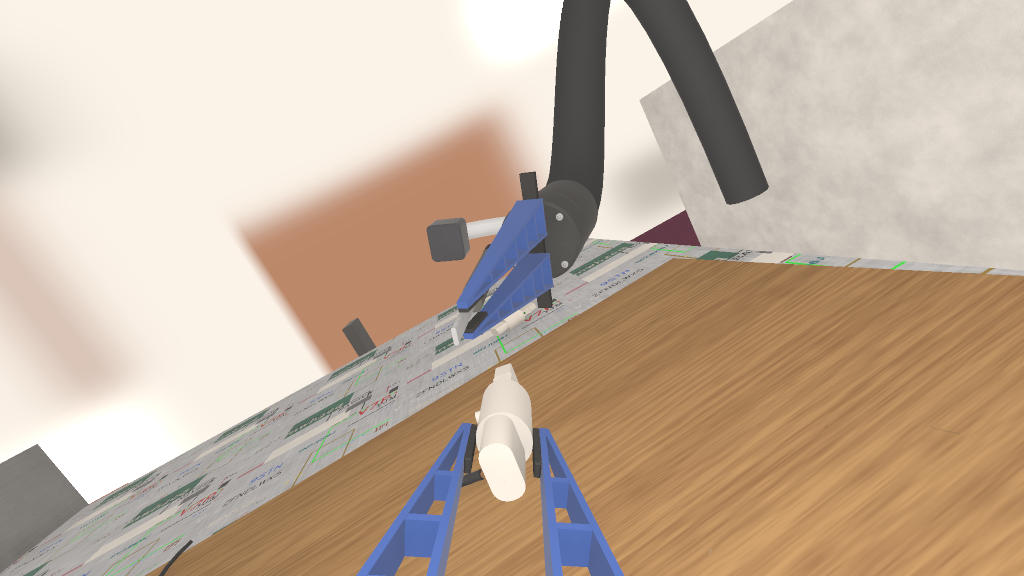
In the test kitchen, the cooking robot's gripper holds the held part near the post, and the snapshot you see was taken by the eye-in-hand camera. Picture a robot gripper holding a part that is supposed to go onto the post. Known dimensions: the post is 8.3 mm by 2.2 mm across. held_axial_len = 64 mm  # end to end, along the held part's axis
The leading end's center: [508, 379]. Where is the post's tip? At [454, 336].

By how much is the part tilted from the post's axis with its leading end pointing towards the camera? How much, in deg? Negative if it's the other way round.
-10
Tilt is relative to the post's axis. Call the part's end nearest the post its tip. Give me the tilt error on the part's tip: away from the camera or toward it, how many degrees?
Away from the camera, 10°
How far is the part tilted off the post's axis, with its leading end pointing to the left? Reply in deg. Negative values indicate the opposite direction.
2
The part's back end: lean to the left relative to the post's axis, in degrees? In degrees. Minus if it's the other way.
-2
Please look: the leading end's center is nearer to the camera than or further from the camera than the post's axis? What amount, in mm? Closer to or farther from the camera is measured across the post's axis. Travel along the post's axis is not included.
further, 8.9 mm
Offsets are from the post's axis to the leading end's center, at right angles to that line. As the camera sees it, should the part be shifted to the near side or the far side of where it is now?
the near side
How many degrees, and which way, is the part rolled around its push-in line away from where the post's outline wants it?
12° counterclockwise.
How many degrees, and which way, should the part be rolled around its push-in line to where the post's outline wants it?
12° clockwise.
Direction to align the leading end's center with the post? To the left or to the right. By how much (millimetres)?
left, 27.1 mm
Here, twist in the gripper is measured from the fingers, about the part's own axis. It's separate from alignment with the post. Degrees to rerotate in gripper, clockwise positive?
+24°
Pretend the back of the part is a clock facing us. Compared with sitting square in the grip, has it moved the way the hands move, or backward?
It has moved backward, 24°.
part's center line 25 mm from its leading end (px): [506, 407]
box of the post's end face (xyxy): [450, 327, 459, 345]
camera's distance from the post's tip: 19.0 cm
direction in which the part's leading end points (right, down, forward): [0.01, -0.22, 0.98]
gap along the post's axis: 5.4 mm
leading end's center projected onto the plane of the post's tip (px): [509, 372]
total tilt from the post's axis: 10°
